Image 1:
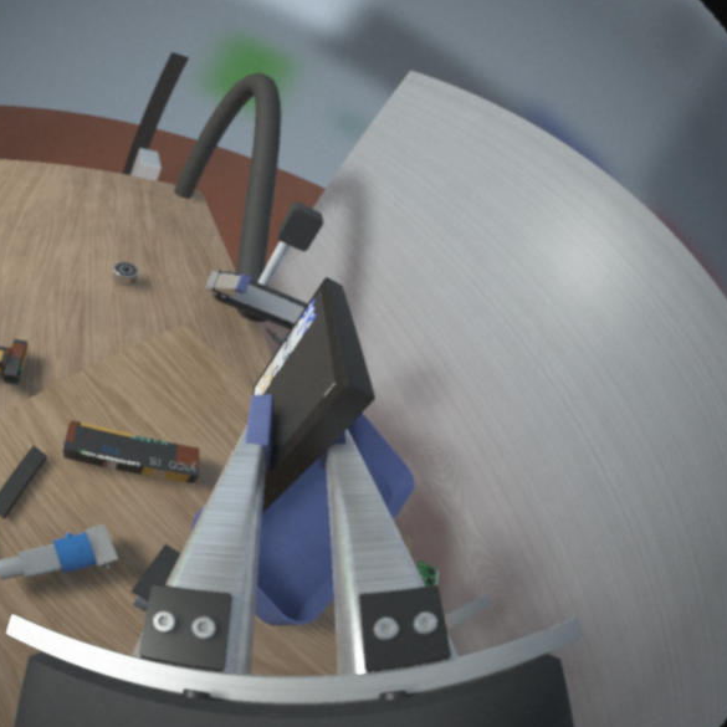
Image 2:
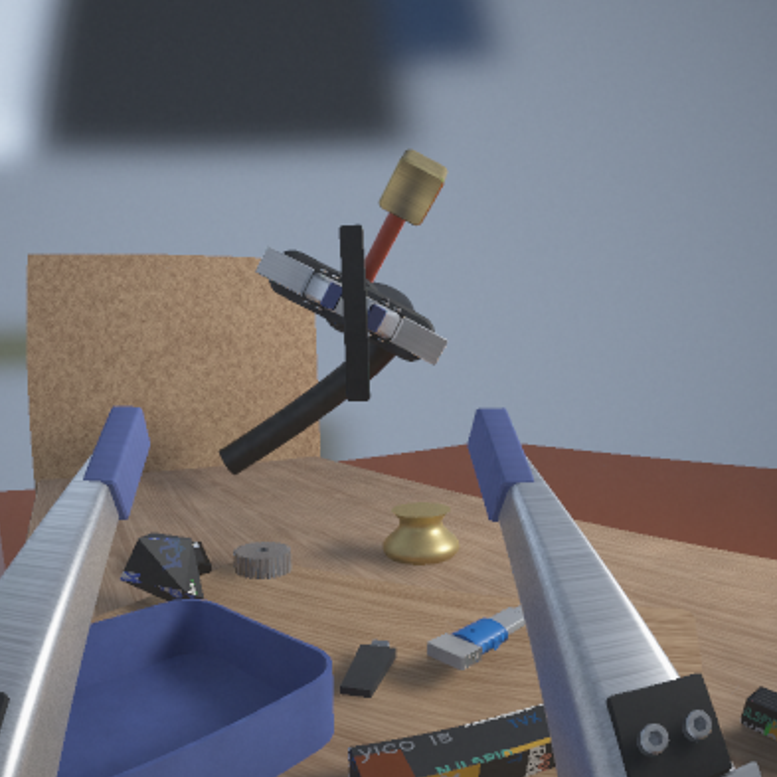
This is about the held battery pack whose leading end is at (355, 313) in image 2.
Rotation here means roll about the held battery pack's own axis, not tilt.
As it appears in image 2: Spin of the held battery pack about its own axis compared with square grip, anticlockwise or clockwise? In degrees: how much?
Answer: Anticlockwise, 30°

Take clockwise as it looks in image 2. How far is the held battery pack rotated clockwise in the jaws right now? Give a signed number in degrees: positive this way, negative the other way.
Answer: -30

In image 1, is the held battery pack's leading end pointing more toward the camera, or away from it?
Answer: Away

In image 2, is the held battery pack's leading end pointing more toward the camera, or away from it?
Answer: Toward

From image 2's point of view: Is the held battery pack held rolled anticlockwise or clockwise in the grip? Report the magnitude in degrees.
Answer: Anticlockwise, 30°
